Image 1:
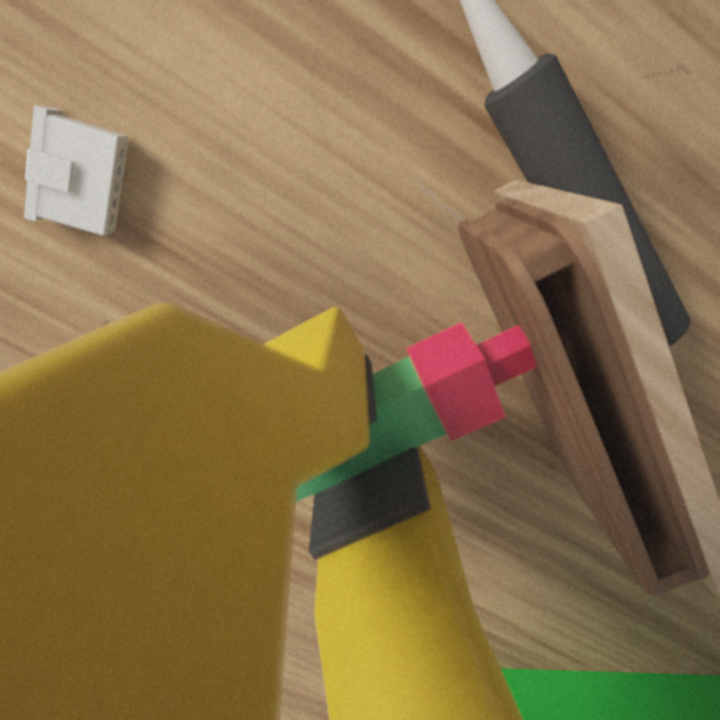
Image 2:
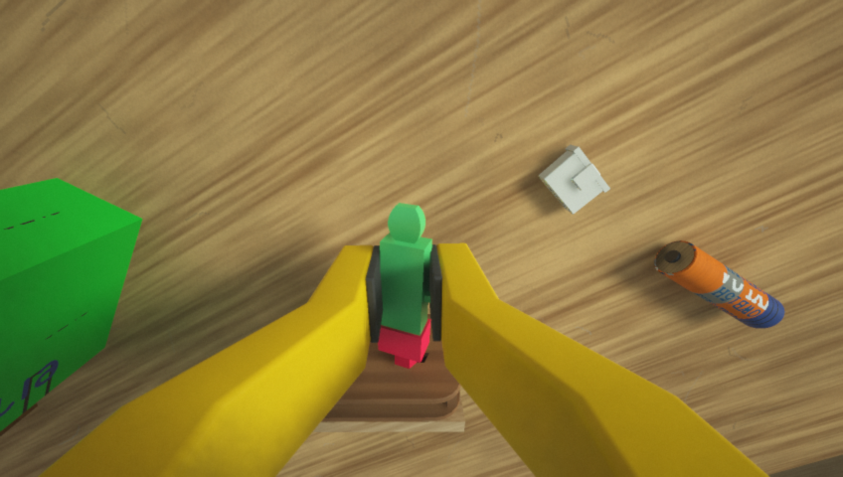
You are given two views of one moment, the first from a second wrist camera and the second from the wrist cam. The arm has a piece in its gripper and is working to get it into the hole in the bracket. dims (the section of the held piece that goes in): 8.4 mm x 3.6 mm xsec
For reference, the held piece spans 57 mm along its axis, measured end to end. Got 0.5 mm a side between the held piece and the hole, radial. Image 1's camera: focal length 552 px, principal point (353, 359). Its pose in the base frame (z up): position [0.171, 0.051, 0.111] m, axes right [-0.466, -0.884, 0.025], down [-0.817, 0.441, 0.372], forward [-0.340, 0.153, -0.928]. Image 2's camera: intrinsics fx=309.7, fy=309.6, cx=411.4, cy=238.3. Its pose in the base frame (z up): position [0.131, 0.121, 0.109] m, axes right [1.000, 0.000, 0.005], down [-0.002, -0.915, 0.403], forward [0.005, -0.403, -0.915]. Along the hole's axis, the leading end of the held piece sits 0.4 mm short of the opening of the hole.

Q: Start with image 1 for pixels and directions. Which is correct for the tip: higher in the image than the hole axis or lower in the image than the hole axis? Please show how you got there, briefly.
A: Tip at (528, 349), hole at (516, 320)
Gap along the axis ≈ 0.4 mm
Pushed straight in, it lands at (531, 348)
Its miss has a component of 31.4 px toward the bottom of the picture
Scale that way ≈ 6.23 px/mm
Offset = 31.4 / 6.23 = 5.0 mm
Final answer: Lower
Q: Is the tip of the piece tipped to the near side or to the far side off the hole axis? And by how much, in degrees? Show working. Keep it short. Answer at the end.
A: Tip at (528, 349)
20 mm back along its center line: (415, 401)
If it were straight, that would be at (416, 402)
The difference has a component of 0.4 px to the near side
At about 0.55 px/mm, that's 0.4 / 0.55 = 0.7 mm
Its tail end leans asin(0.7 / 20) = 2° that way, so its tip points to the far side
Final answer: 2° to the far side
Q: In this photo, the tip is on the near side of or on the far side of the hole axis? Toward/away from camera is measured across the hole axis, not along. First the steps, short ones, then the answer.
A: Image 1: tip at (528, 349), hole at (516, 320)
Image 2: tip at (403, 363), hole at (415, 357)
Let g be the gap along the axis, d the offset away from image 1's camera, and s the offset downward in image 1
s ≈ 5.0 mm
In image 1 it looks 0.3 mm out along the axis: 0.99 g + 0.13 d = 0.3
In image 2 it looks -1.8 mm out along the axis: 0.71 g + 0.63 d - 0.32 s = -1.8
Solving: g = 0.4 mm, d = -0.8 mm
Final answer: Near side
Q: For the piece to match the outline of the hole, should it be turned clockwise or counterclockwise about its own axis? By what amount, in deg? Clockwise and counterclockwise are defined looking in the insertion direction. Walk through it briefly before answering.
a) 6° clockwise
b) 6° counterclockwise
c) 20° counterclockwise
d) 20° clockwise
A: Across its tip, its midline runs from (524, 342) to (533, 356)
Matched to the hole, that would run from (525, 345) to (532, 353)
So it's rolled about 20° clockwise
Final answer: c
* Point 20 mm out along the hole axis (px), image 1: (405, 374)
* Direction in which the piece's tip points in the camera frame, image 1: [0.90, -0.43, -0.11]
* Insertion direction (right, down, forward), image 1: [0.88, -0.44, -0.15]
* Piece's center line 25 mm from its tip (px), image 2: (405, 304)
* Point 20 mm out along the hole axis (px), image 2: (416, 311)
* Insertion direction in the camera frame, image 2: [0.00, 0.92, 0.40]
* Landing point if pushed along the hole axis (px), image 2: (403, 363)
